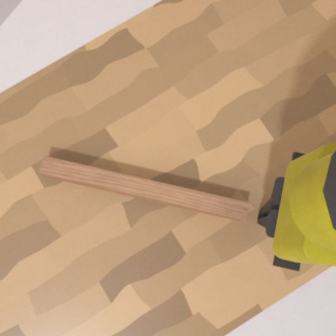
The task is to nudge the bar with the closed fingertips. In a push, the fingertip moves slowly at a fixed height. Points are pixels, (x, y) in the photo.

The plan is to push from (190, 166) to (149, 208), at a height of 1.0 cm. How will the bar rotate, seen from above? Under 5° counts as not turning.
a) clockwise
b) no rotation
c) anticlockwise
a
